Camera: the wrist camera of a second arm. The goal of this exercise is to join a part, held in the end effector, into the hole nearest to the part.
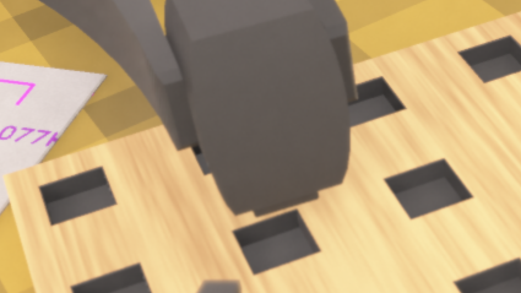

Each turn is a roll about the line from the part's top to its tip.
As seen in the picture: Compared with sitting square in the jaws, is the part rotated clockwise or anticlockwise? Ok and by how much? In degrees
0°
